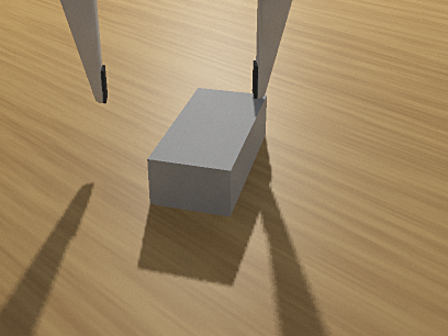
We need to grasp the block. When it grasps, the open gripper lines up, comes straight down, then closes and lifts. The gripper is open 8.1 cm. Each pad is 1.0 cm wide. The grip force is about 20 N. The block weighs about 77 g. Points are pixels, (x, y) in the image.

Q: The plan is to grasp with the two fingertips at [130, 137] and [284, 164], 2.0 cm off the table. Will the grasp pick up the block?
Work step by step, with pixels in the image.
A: Way in: clear.
The fingers overlap it by 0.6 cm from their tips.
Width at the pads: 4.0 cm
Once gripped, the pads press on it about 5° from head-on.
Weight: about 77 g
Center of mass: [212, 145], 1.7 cm horizontally from the middle of where it's gripped
The pads can hold that.
Answer: Yes.
